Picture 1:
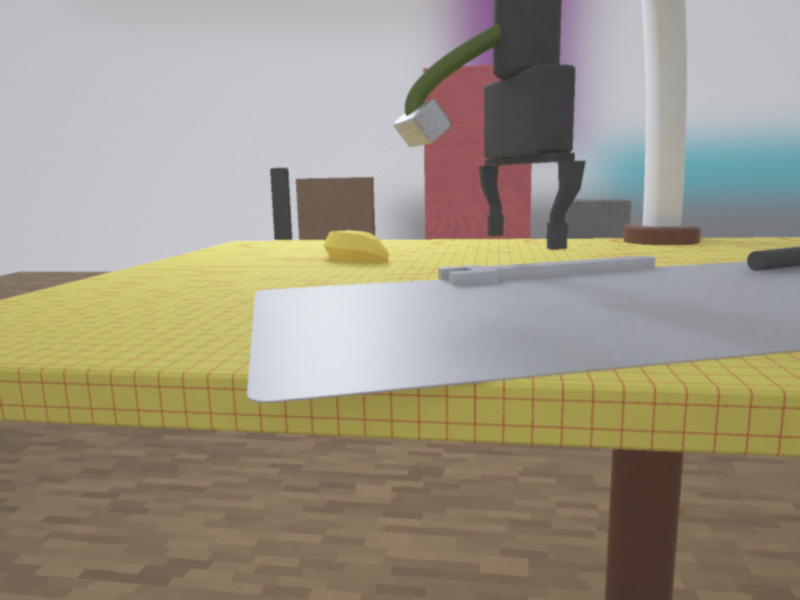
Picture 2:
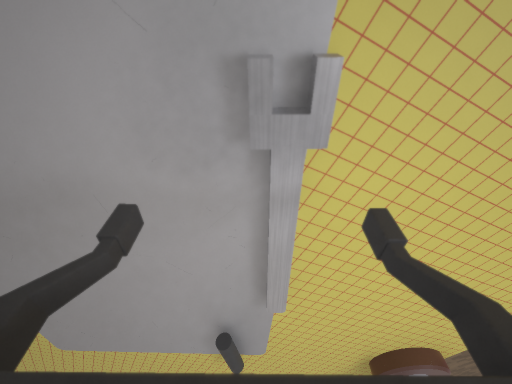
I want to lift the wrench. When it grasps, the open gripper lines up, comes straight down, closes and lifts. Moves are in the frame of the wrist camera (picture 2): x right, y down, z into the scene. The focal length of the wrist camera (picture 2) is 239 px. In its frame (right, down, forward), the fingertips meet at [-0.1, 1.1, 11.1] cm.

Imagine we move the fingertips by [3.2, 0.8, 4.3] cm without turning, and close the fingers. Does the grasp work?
Yes.
